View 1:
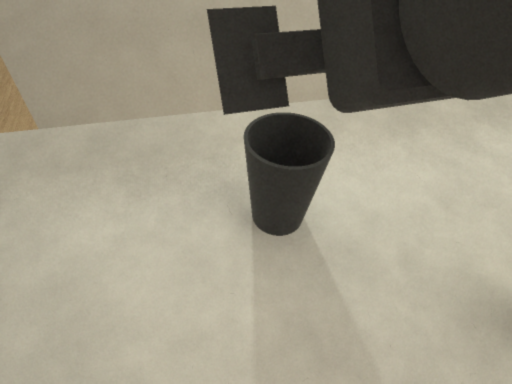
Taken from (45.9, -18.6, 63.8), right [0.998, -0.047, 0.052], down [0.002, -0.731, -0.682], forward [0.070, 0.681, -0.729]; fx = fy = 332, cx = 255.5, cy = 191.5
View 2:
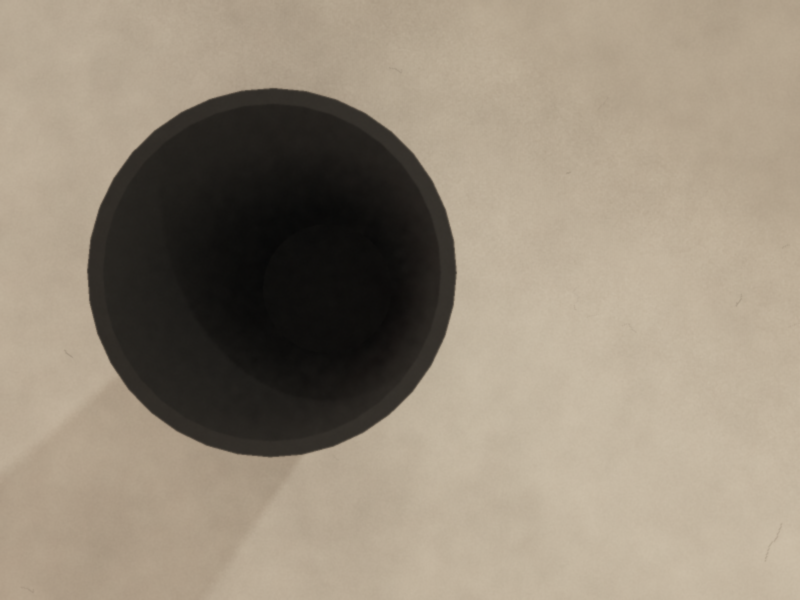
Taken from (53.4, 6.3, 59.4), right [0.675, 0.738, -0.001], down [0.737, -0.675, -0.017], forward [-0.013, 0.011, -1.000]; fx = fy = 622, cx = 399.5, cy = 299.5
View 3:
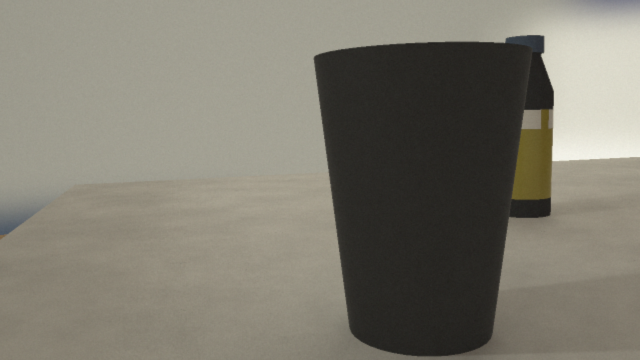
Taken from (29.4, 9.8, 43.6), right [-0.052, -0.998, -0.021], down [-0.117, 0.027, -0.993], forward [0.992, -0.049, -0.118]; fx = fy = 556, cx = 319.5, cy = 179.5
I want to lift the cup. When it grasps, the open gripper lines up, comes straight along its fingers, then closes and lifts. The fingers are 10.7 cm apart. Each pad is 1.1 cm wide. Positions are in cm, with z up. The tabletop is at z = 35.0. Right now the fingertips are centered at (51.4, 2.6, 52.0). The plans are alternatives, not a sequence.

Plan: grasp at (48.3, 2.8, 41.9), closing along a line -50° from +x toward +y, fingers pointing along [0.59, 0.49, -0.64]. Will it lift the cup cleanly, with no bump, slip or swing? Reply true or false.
false

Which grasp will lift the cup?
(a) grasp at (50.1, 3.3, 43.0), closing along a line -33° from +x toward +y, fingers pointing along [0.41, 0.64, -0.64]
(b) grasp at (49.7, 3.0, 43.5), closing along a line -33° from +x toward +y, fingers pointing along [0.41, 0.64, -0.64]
(a)

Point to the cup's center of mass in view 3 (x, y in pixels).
(419, 200)
